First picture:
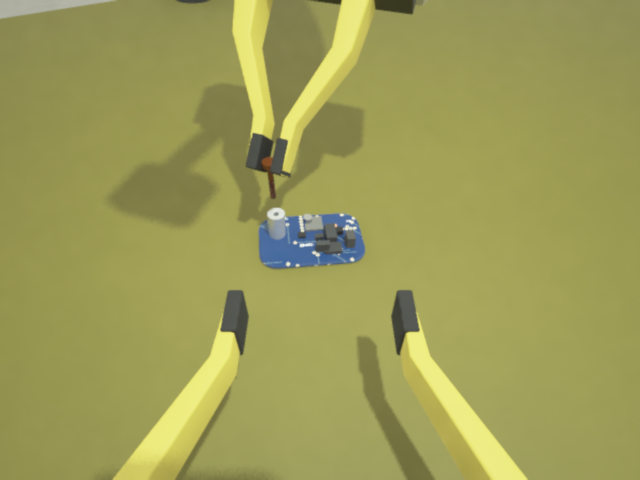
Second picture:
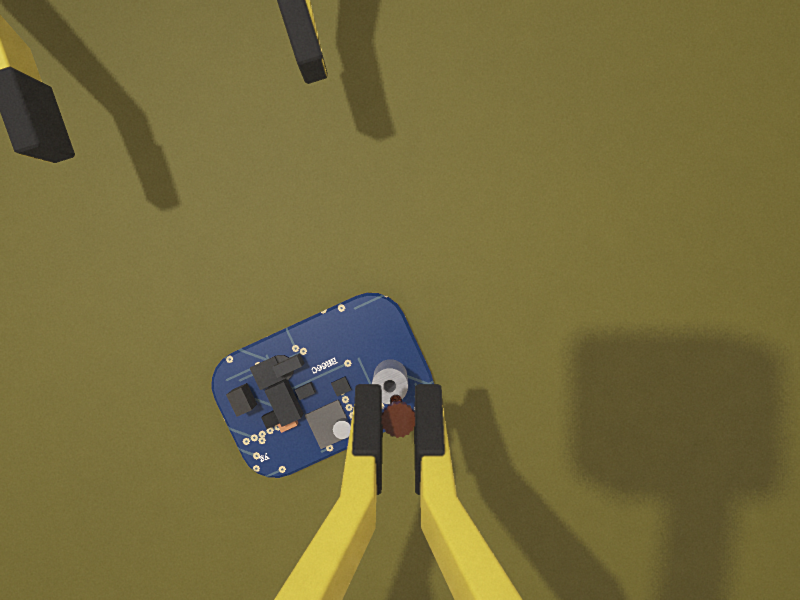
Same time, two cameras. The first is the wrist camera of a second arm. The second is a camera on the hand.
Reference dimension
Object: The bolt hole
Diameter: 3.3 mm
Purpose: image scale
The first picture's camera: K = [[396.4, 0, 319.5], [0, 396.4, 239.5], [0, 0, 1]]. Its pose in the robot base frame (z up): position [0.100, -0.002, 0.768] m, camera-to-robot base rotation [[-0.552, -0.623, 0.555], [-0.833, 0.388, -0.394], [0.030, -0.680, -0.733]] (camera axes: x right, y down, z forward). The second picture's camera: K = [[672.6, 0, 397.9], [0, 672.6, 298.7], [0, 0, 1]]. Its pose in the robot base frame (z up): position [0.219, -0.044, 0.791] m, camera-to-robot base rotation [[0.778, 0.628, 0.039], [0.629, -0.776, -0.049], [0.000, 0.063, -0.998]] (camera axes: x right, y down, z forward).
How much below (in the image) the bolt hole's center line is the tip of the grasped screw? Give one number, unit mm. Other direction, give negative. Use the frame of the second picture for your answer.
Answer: 1.5
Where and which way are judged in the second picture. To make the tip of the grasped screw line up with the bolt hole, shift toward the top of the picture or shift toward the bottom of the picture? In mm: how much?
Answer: 1.5 mm up
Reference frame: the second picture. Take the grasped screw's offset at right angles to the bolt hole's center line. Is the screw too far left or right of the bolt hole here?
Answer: right
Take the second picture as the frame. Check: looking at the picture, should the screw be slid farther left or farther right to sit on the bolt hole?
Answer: Farther left
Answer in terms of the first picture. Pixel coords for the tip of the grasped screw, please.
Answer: [273, 197]
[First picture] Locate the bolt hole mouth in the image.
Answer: [276, 213]
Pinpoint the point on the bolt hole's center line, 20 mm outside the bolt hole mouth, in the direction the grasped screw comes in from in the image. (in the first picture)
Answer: [274, 184]
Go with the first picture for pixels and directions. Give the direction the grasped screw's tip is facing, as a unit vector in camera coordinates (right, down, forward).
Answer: [0.01, 0.67, 0.75]
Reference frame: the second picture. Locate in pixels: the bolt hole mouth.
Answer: [389, 386]
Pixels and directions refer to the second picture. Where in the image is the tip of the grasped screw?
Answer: [395, 400]
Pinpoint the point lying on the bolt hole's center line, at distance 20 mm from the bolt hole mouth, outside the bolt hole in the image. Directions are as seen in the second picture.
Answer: [388, 403]
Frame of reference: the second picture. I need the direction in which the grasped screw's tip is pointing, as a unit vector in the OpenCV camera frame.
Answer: [-0.03, -0.03, 1.00]
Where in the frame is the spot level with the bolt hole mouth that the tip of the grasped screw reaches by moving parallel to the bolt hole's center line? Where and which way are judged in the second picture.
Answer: [395, 392]
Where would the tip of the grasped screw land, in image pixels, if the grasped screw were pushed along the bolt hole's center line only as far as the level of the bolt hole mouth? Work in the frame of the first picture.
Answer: [274, 211]
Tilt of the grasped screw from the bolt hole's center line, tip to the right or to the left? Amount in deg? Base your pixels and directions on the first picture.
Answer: 2 degrees right
